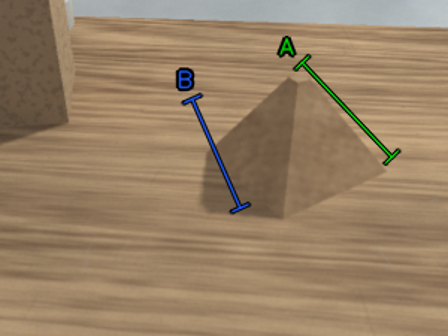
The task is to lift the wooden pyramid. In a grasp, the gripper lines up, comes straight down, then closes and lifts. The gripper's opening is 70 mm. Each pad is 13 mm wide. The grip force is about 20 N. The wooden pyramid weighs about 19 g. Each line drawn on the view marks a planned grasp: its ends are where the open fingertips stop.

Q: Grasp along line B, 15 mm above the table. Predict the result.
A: The fingers miss it, and close on air.
